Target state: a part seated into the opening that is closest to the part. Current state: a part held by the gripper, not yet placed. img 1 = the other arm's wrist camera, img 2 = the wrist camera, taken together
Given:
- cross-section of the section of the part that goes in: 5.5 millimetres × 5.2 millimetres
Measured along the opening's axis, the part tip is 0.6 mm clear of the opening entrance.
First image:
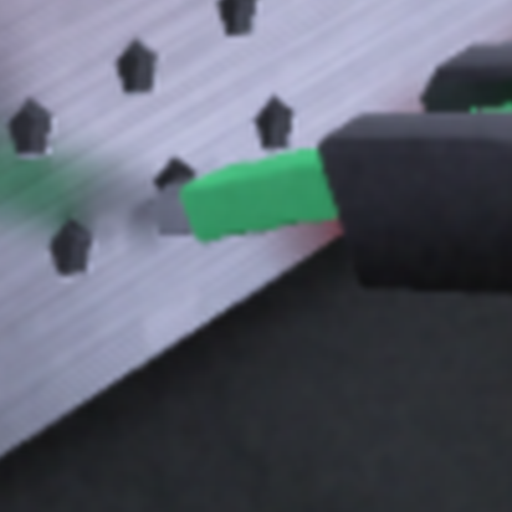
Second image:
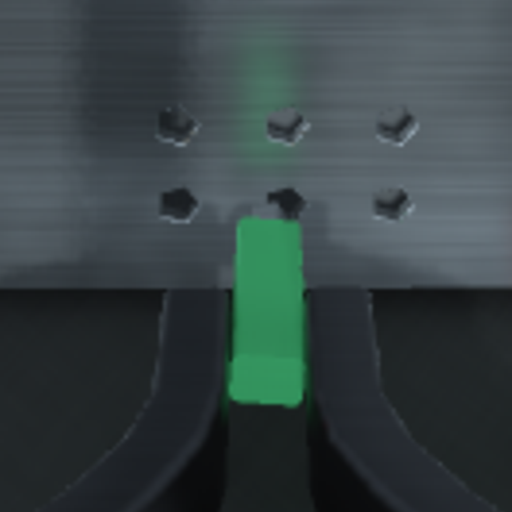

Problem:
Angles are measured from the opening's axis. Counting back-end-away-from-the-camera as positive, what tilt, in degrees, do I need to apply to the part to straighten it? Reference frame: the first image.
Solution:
4 degrees
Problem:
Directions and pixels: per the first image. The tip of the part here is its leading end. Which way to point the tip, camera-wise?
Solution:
Toward the camera.
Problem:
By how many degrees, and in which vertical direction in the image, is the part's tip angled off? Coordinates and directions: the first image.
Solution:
9° down
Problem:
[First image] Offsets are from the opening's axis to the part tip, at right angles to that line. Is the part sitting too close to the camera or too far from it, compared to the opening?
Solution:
Too close
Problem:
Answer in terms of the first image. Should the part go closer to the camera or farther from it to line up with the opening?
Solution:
Farther
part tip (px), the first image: [170, 212]
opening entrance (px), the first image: [176, 186]
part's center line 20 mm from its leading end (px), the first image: [312, 184]
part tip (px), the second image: [268, 218]
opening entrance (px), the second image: [285, 205]
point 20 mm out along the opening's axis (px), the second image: [287, 292]
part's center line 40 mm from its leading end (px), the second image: [267, 368]
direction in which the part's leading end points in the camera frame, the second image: [0.01, -0.20, 0.98]
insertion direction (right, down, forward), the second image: [0.00, -0.36, 0.93]
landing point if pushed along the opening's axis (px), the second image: [268, 216]
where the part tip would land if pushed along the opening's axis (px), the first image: [166, 212]
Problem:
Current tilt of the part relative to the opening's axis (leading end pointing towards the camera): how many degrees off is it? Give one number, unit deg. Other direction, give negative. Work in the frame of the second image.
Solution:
-10
